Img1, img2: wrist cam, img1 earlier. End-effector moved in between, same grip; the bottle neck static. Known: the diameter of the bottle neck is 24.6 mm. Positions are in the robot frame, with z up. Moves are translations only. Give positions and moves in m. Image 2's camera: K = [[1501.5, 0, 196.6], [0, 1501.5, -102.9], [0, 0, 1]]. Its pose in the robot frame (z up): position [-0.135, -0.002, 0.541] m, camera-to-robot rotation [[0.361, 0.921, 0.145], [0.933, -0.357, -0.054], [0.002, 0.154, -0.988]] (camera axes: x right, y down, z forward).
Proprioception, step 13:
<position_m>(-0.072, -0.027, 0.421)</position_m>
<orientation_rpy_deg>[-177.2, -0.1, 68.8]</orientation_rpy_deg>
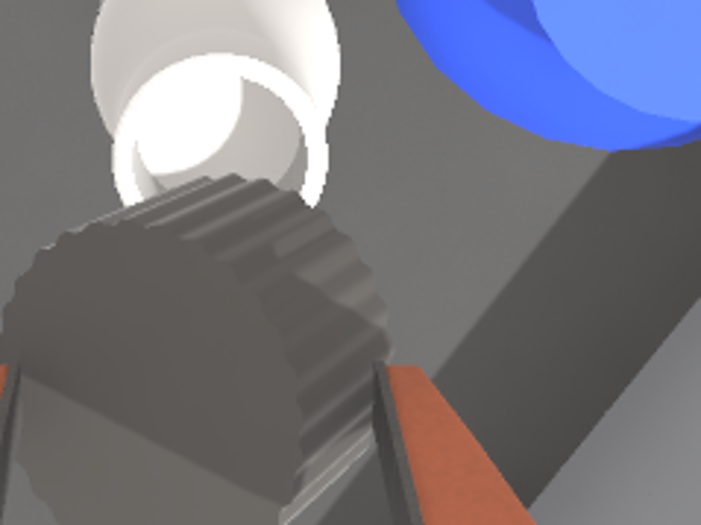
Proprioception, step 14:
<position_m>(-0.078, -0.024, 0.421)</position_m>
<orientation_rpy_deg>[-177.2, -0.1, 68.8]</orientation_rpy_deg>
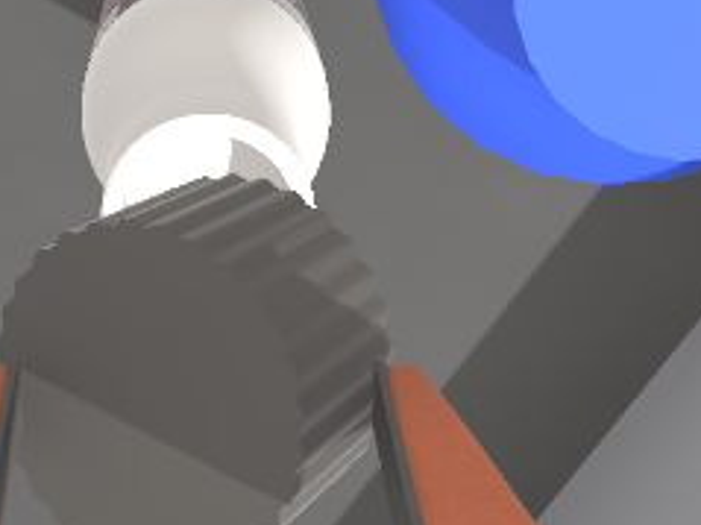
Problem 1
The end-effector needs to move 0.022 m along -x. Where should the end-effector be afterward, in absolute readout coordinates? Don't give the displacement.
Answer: (-0.100, -0.024, 0.421)
